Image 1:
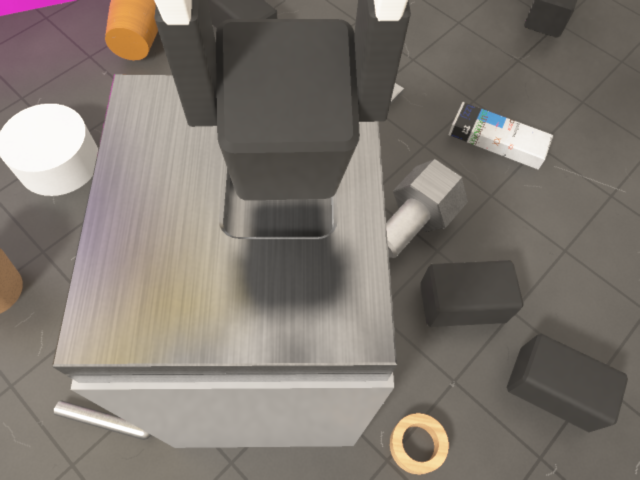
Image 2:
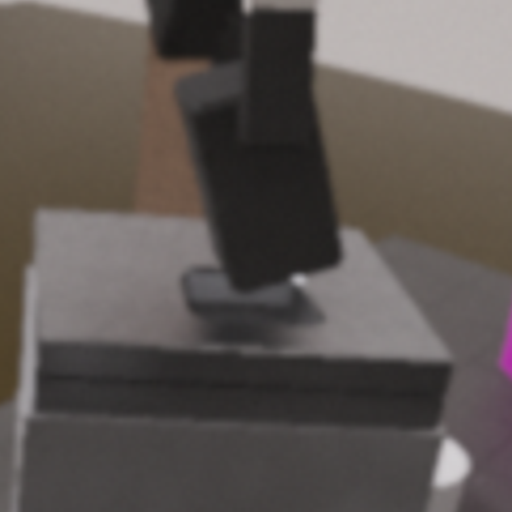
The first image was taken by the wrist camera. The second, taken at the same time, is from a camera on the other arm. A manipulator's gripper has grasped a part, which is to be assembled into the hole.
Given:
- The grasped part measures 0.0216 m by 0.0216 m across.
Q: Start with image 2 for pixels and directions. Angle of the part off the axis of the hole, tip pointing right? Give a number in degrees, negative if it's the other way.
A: +18
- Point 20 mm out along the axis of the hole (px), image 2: (263, 192)
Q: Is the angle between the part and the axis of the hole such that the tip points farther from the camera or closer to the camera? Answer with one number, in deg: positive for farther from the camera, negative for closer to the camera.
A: +7
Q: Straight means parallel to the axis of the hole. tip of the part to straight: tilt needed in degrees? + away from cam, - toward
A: -7°
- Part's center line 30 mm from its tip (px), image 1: (287, 95)
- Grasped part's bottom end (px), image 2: (277, 259)
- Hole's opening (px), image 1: (279, 187)
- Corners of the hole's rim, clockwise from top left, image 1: (228, 143), (331, 144), (334, 235), (221, 235)
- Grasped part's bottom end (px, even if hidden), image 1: (285, 152)
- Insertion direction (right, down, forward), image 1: [-0.03, 0.46, 0.89]
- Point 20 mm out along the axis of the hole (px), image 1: (275, 131)
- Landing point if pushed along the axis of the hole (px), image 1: (286, 172)
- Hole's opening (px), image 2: (249, 294)
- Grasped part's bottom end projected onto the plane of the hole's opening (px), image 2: (272, 299)
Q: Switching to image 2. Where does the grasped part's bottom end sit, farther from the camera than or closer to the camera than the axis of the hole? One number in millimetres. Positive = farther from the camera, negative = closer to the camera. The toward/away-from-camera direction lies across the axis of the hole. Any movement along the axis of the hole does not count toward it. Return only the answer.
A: -1
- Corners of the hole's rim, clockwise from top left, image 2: (178, 267), (297, 274), (325, 325), (194, 318)
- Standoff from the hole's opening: 8 mm
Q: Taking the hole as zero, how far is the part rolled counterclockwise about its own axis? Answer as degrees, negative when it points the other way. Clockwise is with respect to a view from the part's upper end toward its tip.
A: +3
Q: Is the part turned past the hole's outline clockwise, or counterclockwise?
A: counterclockwise
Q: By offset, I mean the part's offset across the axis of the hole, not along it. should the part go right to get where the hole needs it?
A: no
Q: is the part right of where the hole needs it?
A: yes
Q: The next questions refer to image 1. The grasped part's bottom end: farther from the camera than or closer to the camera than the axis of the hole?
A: Farther
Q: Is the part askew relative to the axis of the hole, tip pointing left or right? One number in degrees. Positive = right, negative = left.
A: -1
